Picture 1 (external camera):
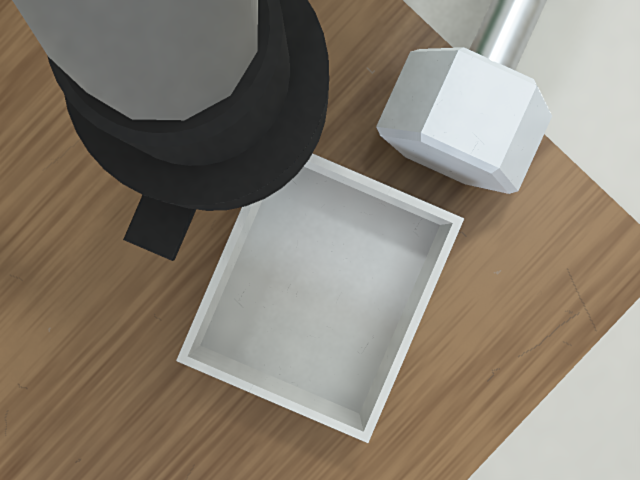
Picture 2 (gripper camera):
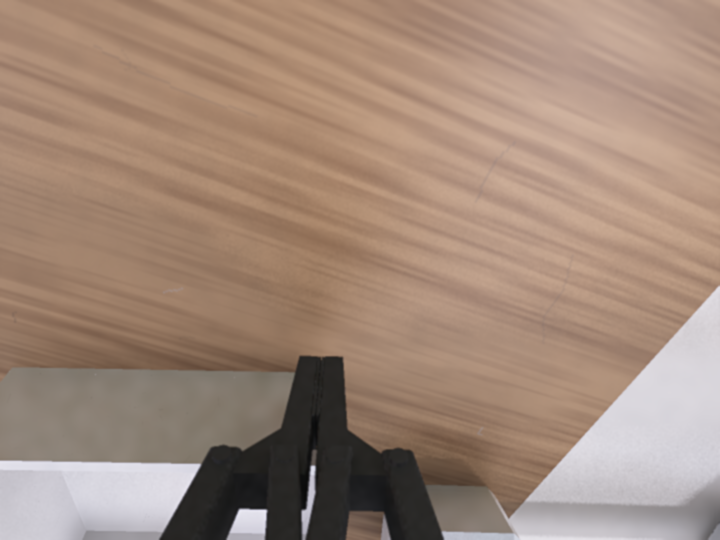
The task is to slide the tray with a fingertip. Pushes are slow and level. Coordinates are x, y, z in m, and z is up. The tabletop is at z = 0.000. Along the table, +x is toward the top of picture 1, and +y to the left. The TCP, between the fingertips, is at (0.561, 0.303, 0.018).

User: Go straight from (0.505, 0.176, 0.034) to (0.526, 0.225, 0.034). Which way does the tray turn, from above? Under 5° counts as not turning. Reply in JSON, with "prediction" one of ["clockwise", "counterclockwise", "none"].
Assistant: {"prediction": "counterclockwise"}
